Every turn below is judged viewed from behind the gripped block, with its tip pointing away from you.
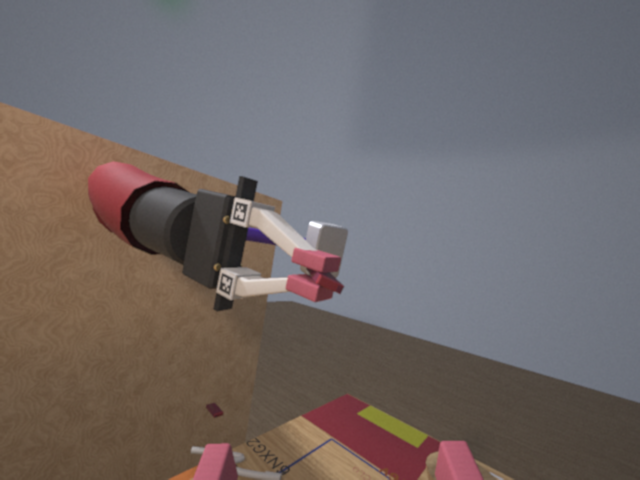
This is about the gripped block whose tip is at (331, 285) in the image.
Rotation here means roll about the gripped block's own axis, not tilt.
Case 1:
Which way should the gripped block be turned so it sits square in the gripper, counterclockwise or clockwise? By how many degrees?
15° clockwise
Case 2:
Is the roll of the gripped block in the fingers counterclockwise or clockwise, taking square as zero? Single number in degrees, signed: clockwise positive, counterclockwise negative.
-15
